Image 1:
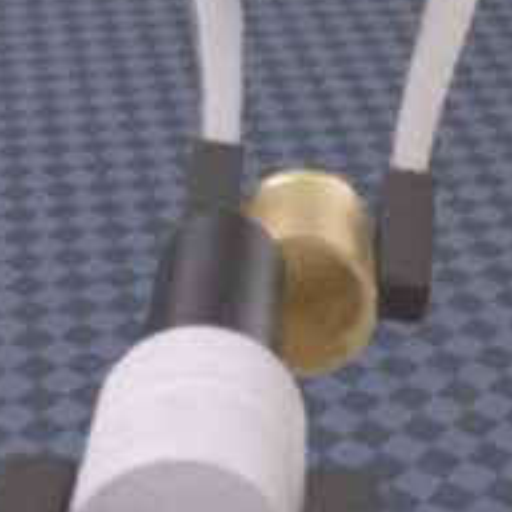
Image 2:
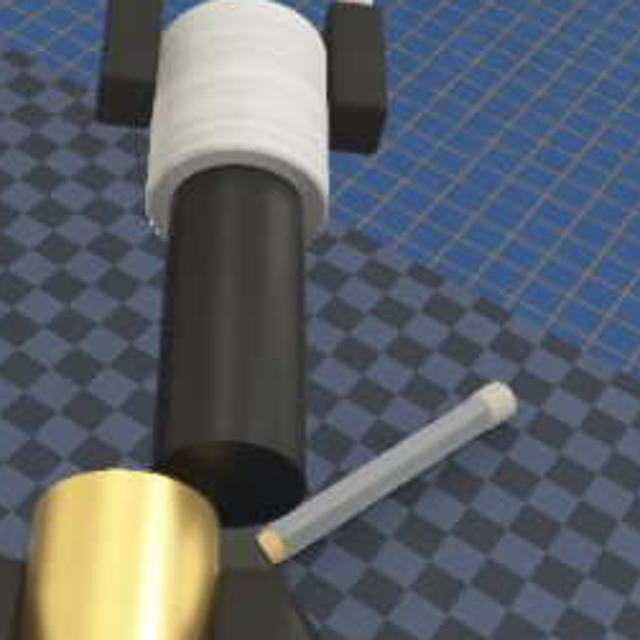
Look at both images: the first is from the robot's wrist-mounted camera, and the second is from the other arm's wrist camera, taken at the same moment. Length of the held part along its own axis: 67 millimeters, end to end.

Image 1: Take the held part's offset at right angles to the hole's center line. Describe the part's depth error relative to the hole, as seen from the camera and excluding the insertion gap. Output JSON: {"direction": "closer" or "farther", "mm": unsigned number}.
{"direction": "closer", "mm": 4.9}

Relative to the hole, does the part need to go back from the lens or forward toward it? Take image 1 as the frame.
Back from the lens, 4.9 mm.

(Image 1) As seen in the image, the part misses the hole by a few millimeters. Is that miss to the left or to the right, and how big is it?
To the left, 10.6 mm

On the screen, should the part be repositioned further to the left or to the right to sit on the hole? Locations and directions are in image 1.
It should be repositioned further to the right.
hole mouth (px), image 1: [300, 307]
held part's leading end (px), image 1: [222, 273]
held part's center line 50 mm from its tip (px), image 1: [194, 472]
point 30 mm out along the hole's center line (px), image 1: [296, 418]
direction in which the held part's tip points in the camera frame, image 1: [0.04, -0.23, 0.97]
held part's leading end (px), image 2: [228, 485]
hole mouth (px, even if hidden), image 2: [126, 522]
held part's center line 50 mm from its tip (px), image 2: [238, 148]
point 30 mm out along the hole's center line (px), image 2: [143, 304]
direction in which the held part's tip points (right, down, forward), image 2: [-0.05, 0.70, -0.71]
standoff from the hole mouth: 0.0024 m
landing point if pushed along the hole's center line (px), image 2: [227, 505]
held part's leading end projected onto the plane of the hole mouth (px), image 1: [223, 265]
